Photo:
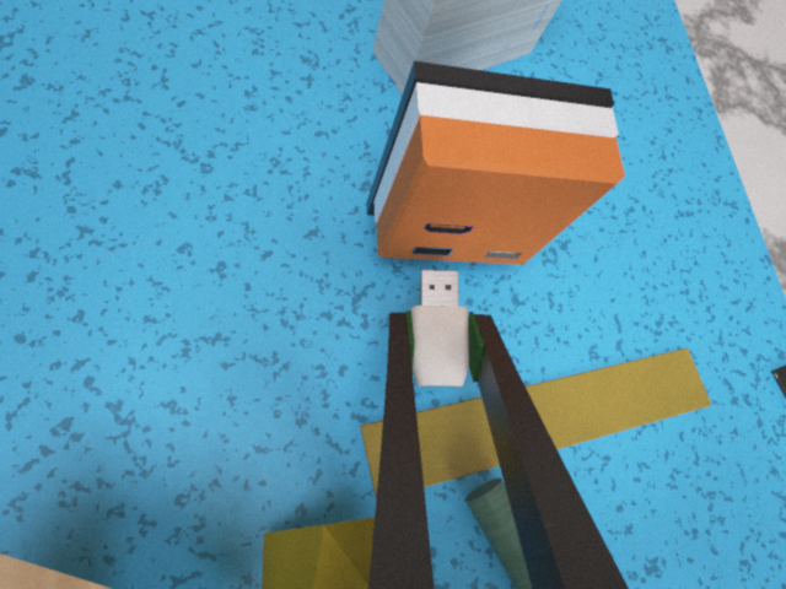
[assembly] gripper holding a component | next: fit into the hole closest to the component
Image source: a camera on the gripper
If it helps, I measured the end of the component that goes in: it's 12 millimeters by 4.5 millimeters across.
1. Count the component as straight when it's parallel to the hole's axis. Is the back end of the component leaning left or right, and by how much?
Left, 4°
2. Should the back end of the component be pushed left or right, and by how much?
Right, 4°
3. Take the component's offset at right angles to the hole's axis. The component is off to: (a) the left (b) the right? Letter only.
b
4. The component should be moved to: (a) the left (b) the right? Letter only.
a
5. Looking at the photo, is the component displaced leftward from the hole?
No
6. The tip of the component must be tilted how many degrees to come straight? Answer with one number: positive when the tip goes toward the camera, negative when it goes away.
-7°
